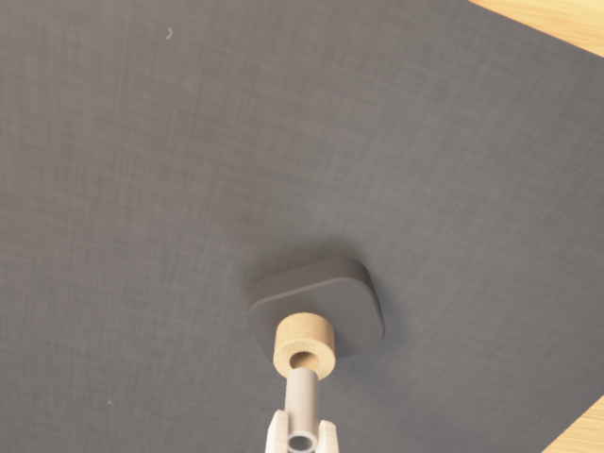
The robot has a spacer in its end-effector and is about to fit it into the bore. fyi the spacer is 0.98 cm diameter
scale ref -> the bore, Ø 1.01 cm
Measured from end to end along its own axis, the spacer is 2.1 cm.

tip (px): x=302, y=378
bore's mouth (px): x=304, y=362
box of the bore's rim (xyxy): [289, 351, 319, 372]
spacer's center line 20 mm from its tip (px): x=300, y=438
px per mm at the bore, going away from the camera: 2.1
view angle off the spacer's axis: 49.2°
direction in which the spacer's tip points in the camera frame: [0.03, -0.48, 0.88]
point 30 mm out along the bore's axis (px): x=302, y=451
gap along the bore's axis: 7.3 mm
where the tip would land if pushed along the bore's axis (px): x=303, y=360
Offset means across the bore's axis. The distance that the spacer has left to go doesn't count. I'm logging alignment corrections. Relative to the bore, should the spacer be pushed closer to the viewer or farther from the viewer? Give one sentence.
It should be pushed farther from the viewer.
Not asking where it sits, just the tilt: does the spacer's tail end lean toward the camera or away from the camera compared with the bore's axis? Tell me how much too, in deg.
toward, 0.8°
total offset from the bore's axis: 0.9 mm
